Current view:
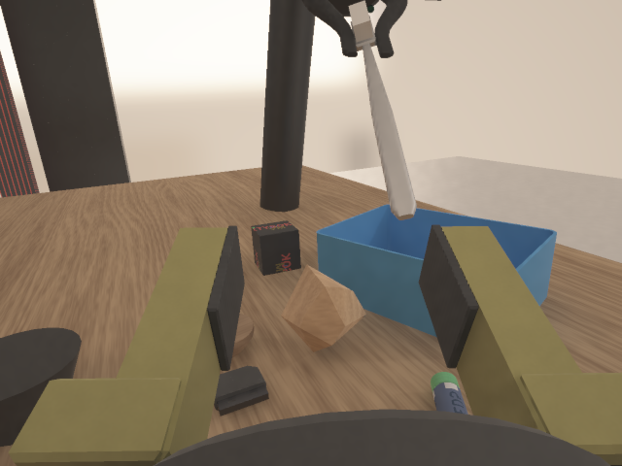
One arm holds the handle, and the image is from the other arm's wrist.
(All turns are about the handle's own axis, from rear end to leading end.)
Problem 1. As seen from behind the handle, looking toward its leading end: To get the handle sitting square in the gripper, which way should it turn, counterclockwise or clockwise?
Counterclockwise
